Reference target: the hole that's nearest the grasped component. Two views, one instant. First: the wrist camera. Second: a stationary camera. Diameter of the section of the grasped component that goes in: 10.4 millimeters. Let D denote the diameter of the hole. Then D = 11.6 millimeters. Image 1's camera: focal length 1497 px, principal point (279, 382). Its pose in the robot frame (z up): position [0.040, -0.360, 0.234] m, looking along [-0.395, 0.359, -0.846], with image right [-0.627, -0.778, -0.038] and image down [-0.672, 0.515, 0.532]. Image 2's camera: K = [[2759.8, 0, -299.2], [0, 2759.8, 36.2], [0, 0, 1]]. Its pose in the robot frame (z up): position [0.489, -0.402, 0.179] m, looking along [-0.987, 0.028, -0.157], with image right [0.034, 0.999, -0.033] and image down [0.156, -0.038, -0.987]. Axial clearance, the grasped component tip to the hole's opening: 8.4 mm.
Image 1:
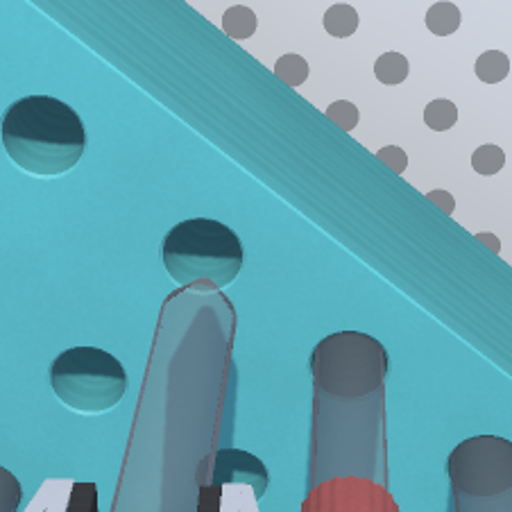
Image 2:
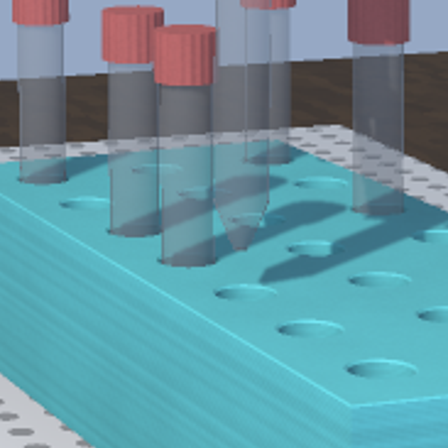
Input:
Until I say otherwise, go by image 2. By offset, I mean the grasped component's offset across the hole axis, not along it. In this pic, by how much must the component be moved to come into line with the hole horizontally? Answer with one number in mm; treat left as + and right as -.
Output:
-0.9 mm
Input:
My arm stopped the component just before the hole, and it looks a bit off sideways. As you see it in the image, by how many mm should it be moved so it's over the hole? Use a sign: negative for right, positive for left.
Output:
-0.9 mm
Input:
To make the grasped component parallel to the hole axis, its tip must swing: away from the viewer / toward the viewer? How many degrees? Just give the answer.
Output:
toward, 1°
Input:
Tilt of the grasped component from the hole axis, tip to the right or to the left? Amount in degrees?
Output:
left, 1°
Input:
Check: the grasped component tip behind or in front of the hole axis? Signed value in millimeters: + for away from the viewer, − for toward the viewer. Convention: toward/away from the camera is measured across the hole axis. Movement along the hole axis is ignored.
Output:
0.5
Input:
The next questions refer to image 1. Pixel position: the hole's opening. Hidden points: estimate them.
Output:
(202, 257)
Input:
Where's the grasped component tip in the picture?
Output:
(204, 285)
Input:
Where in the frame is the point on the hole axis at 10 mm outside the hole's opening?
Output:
(196, 290)
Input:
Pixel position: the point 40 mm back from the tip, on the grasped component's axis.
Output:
(171, 447)
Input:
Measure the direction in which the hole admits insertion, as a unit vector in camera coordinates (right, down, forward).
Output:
[0.04, -0.53, 0.85]
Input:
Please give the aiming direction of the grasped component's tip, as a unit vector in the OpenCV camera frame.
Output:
[0.05, -0.53, 0.85]
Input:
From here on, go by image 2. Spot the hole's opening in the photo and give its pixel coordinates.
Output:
(245, 292)
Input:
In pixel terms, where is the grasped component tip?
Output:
(240, 249)
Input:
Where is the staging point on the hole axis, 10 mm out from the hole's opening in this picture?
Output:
(245, 242)
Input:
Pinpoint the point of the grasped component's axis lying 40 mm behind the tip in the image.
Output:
(242, 45)
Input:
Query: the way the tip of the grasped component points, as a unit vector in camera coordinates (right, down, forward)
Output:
[0.02, 0.99, 0.17]
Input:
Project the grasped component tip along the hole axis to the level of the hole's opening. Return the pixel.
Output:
(240, 291)
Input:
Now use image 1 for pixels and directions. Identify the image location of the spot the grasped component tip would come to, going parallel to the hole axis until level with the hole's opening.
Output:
(209, 257)
